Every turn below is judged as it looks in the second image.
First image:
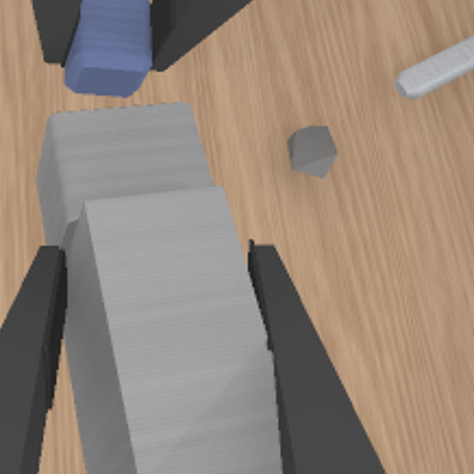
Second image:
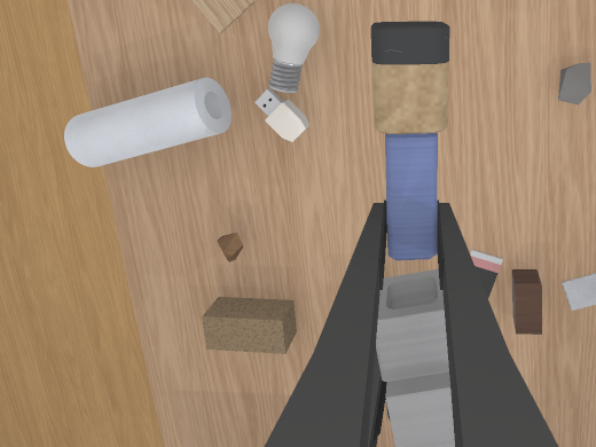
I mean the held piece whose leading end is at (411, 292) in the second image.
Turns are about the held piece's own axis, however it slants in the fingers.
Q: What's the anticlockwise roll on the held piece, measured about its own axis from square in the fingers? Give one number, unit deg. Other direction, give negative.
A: 12
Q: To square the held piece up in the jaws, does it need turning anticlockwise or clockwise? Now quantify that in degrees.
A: Clockwise, 12°
